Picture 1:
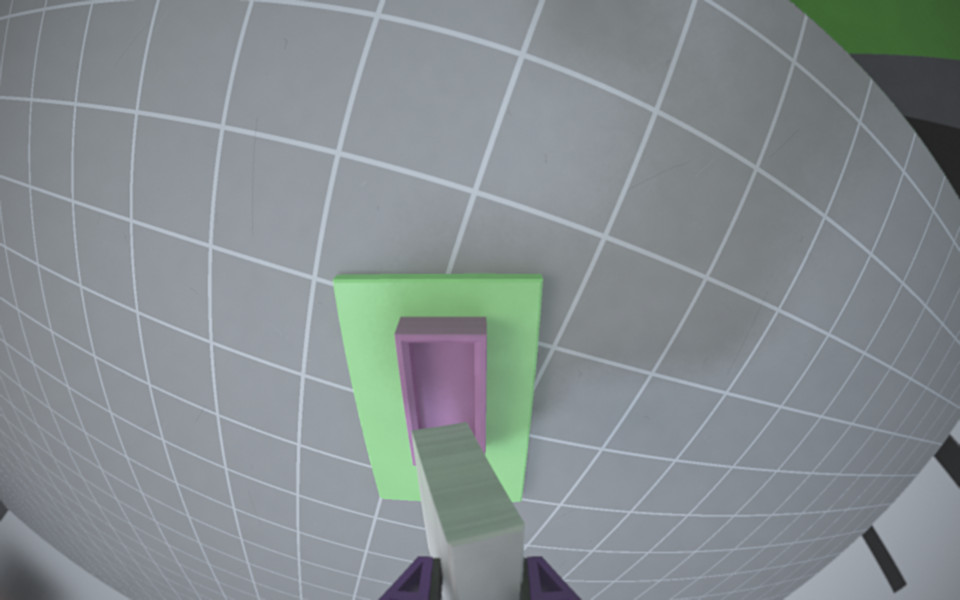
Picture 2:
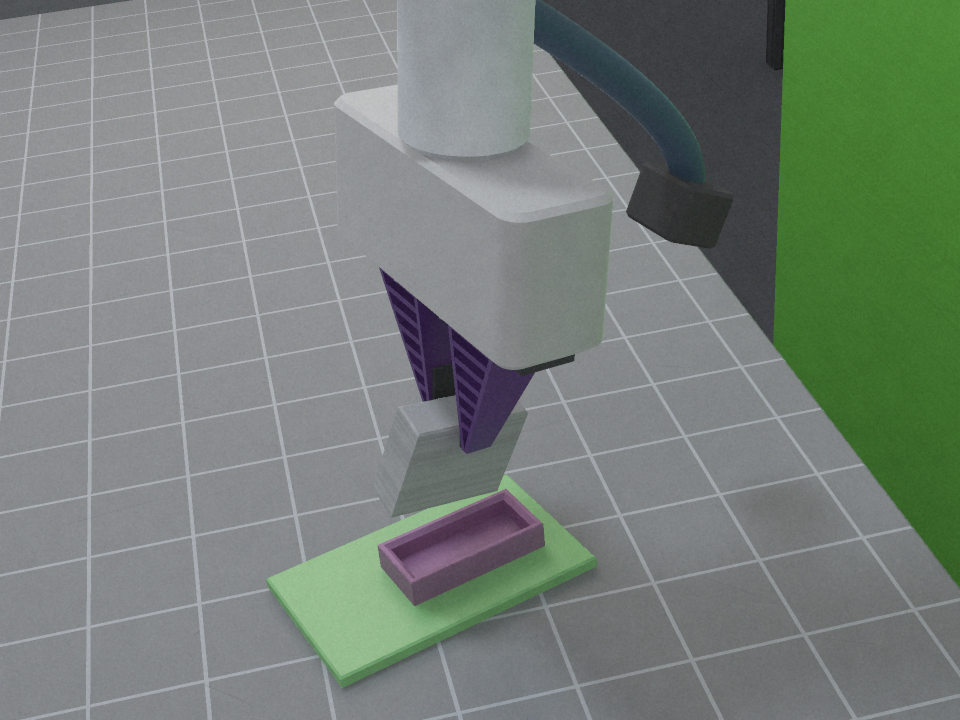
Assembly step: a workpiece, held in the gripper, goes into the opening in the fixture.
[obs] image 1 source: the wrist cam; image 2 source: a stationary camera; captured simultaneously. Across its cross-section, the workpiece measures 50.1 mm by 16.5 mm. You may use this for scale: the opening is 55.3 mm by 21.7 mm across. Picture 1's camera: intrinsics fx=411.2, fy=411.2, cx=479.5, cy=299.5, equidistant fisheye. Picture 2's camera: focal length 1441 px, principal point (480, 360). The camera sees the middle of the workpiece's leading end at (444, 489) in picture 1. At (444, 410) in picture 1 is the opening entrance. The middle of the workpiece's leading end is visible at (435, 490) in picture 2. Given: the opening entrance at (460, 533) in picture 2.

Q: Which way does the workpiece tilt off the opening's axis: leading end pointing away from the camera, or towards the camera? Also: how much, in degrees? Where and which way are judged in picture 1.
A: away, 15 degrees
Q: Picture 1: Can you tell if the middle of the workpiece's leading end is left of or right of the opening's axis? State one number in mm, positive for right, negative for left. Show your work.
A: Leading end at (444, 489), opening at (444, 410)
Gap along the axis ≈ 28.3 mm
Pushed straight in, it lands at (449, 429)
Its miss has a component of 6.8 px right
Scale that way ≈ 2.74 px/mm
Offset = 6.8 / 2.74 = 2.5 mm
Final answer: 2.5
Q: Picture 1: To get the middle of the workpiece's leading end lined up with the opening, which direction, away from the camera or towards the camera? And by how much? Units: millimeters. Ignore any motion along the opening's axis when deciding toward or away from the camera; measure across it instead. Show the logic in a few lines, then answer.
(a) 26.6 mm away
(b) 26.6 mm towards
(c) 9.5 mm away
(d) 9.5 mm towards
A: Picture 1: leading end at (444, 489), opening at (444, 410)
Picture 2: leading end at (435, 490), opening at (460, 533)
Let g be the gap along the axis, d the offset away from picture 1's camera, and s the offset to the right in picture 1
s ≈ 2.5 mm
In picture 1 it looks 26.0 mm out along the axis: 0.67 g + 0.74 d - 0.01 s = 26.0
In picture 2 it looks 18.3 mm out along the axis: 0.77 g - 0.21 d - 0.6 s = 18.3
Solving: g = 28.3 mm, d = 9.5 mm
Final answer: d
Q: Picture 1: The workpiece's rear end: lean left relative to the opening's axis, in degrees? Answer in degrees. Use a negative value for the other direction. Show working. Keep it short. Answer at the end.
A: Leading end at (444, 489)
30 mm back along its center line: (470, 555)
If it were straight, that would be at (438, 571)
The difference has a component of 29.4 px right
At about 3.72 px/mm, that's 29.4 / 3.72 = 7.9 mm
Its rear end leans asin(7.9 / 30) = 15° that way, so its leading end points left
Final answer: -15
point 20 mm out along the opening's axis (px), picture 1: (440, 451)
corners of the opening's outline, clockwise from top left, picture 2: (390, 545), (503, 496), (530, 521), (415, 574)
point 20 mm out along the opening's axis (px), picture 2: (456, 496)
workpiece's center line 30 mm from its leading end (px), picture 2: (453, 439)
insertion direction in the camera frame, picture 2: [0.08, 0.84, 0.54]
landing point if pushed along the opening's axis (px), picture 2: (441, 544)
